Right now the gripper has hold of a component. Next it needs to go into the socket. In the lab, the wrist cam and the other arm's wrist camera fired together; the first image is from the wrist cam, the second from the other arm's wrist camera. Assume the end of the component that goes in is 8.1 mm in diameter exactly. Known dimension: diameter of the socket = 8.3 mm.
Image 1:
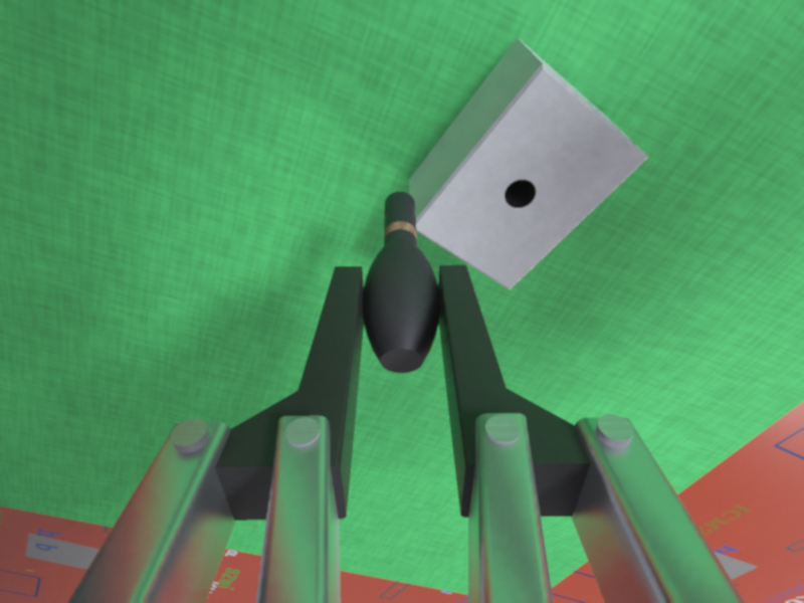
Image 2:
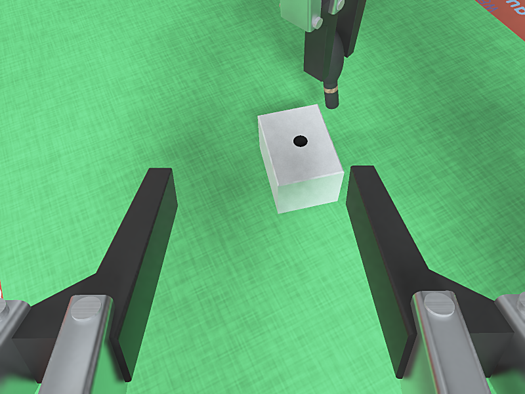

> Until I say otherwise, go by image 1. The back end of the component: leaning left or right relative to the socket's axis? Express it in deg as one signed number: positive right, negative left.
-2
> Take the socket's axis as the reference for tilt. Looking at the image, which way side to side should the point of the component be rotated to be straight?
Left
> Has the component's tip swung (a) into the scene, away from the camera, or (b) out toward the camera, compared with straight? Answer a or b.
b
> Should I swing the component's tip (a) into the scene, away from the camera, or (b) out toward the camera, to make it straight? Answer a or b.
a
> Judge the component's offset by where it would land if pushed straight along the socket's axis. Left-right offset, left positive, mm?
31.3 mm
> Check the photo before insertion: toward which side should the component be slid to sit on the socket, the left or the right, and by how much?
The right, 31.3 mm
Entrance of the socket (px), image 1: (520, 193)
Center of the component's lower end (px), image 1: (399, 203)
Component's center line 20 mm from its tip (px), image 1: (400, 256)
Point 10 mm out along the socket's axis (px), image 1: (527, 211)
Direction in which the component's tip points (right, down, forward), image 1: [-0.01, -0.76, 0.65]
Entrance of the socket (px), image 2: (300, 141)
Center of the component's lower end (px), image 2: (332, 104)
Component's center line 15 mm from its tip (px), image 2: (330, 84)
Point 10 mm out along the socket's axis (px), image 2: (301, 130)
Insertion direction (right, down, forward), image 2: [0.04, 0.50, 0.87]
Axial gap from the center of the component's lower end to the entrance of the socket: 2.3 mm
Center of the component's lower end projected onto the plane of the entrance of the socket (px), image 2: (331, 107)
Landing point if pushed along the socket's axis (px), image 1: (399, 199)
